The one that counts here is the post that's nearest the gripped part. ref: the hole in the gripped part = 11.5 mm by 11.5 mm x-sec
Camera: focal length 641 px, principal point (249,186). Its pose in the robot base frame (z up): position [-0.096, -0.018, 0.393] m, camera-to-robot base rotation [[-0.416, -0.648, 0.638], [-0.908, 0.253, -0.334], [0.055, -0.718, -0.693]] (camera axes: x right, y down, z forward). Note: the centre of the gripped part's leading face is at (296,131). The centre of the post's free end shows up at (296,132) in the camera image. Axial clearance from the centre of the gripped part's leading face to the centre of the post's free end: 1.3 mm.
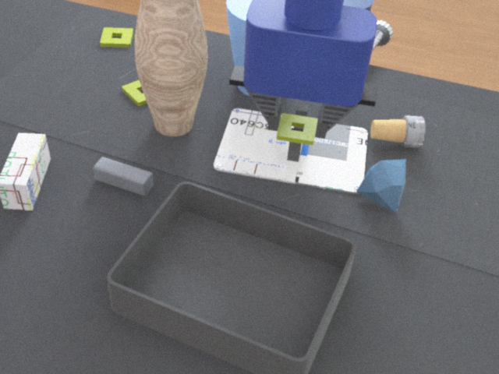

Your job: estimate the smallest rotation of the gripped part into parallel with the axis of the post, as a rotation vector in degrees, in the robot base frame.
[0, 0, 0]
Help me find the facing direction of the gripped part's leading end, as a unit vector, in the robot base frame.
[0.00, 0.00, -1.00]
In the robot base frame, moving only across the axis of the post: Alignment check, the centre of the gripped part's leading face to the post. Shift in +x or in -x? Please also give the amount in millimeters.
0 mm
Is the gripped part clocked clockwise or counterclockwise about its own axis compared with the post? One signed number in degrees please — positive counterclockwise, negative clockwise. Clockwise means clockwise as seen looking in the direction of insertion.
0
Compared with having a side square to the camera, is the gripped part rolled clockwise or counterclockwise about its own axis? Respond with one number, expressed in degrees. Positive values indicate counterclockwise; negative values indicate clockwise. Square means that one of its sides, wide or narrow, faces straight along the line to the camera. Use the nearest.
-2
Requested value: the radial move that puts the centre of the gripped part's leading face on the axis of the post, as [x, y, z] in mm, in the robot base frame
[-0.3, 0.0, 0.0]
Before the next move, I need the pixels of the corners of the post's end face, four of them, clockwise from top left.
(291,127), (303,129), (302,137), (290,135)
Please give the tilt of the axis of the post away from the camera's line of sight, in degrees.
51°
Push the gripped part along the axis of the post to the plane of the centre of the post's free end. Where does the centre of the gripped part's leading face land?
(296,132)
